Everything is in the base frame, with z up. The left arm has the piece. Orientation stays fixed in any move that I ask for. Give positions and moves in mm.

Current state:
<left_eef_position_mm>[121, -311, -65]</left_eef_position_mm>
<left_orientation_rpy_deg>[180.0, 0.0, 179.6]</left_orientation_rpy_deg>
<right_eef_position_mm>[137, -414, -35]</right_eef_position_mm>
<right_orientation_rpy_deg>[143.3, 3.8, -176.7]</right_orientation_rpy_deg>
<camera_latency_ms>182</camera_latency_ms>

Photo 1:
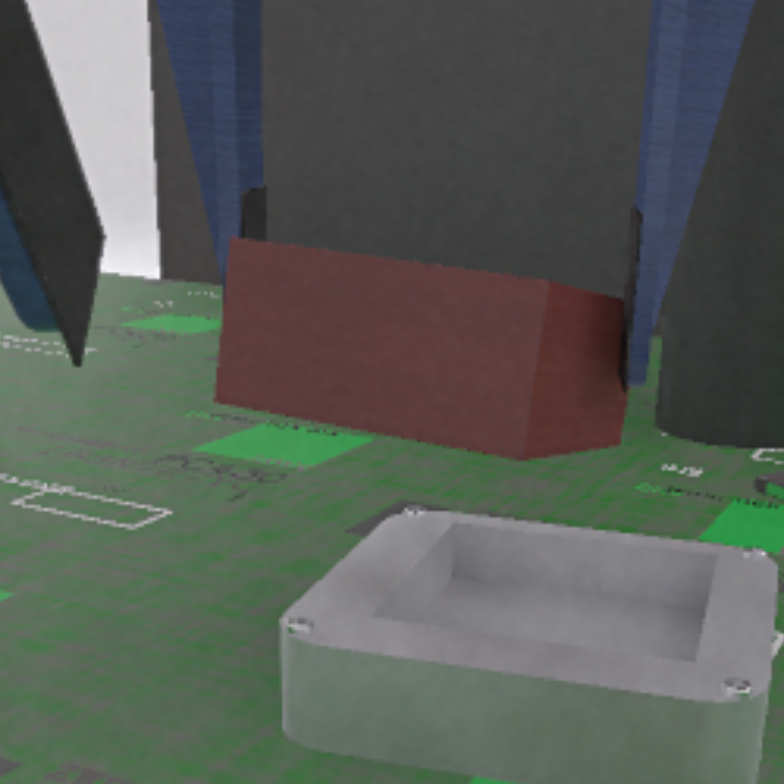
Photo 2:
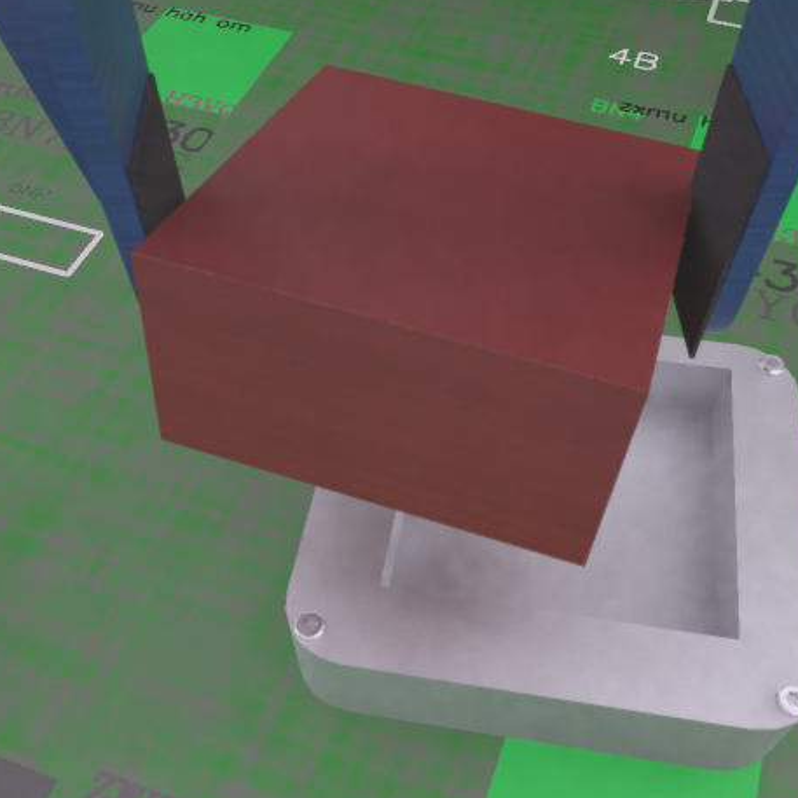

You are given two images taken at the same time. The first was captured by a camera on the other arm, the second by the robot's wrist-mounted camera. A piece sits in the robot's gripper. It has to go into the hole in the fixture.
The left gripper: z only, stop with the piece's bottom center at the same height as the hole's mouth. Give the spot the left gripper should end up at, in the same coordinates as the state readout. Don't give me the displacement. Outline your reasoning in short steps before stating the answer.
Now at [121, -311, -65]
Move by [0, 0, -32]
x: 121 + 0 = 121
y: -311 + 0 = -311
z: -65 - 32 = -97
Answer: [121, -311, -97]
